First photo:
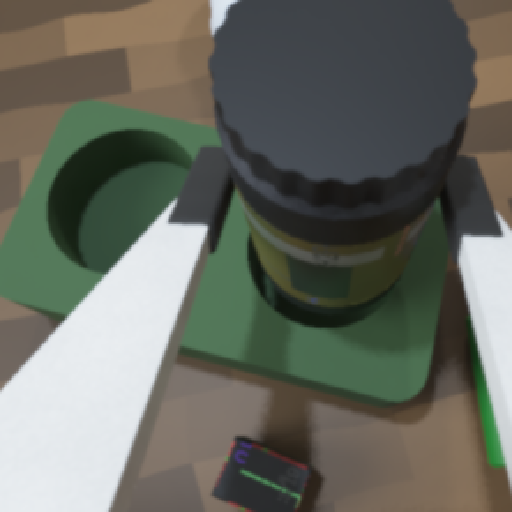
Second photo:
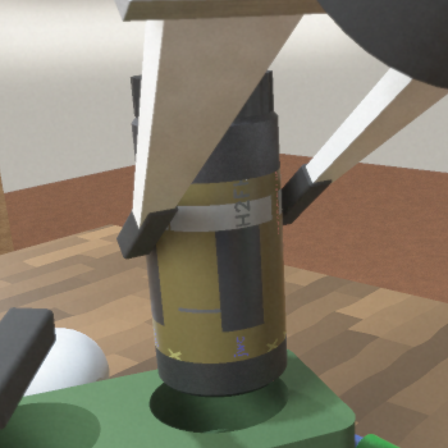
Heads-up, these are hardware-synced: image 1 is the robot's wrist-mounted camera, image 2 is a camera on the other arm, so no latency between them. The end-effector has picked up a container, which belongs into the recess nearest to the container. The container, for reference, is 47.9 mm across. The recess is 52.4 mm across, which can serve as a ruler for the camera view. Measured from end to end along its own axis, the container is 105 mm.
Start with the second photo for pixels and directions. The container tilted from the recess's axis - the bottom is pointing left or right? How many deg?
0°

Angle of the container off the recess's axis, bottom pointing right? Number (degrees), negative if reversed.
0

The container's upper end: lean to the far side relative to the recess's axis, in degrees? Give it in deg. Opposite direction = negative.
+1

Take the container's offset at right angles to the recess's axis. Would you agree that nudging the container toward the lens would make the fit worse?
No

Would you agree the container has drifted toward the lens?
No

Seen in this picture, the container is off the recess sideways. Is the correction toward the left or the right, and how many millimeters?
Toward the left, 2 mm

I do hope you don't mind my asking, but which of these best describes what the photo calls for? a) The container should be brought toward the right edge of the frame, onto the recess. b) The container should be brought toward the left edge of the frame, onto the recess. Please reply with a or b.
b

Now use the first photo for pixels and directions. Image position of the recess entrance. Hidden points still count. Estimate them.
(326, 247)

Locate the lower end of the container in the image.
(333, 239)

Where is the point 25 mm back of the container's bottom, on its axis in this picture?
(335, 213)

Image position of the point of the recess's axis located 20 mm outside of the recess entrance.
(326, 229)

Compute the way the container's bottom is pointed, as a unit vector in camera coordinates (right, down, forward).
[-0.02, 0.43, 0.90]

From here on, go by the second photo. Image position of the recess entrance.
(219, 396)

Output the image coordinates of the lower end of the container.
(223, 369)

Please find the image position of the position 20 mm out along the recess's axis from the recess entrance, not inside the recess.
(215, 347)

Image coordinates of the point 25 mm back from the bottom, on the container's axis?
(218, 306)

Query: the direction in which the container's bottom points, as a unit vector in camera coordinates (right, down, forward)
[0.04, 0.93, 0.36]

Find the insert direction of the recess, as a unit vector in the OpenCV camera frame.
[0.03, 0.93, 0.37]

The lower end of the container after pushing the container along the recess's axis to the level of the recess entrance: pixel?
(225, 394)

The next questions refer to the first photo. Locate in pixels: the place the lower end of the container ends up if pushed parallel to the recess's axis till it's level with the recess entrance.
(333, 247)
